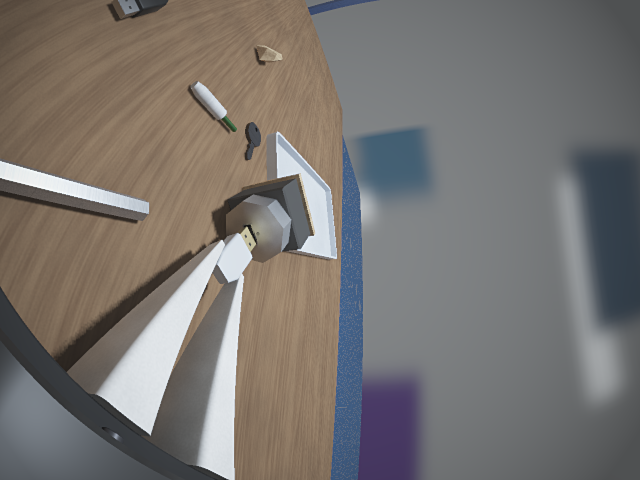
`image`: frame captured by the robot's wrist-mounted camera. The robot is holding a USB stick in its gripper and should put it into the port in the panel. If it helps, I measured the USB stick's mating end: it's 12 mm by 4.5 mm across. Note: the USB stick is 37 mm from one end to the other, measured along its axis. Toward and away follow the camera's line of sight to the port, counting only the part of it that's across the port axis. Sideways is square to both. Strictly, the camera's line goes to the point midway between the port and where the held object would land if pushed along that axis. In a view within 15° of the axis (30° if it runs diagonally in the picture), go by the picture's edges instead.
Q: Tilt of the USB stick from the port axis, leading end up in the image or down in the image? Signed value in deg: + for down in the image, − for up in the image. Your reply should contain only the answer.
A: -5
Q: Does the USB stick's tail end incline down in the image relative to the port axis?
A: Yes
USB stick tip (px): (248, 236)
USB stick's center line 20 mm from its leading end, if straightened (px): (232, 251)
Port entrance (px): (250, 234)
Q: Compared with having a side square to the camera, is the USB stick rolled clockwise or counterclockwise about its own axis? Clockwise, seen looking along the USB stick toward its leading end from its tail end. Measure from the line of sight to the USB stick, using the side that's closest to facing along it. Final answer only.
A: Clockwise
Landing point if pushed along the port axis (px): (250, 234)
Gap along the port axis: 2.0 mm
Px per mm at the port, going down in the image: 1.7
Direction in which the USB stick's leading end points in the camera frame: [0.18, -0.50, 0.85]
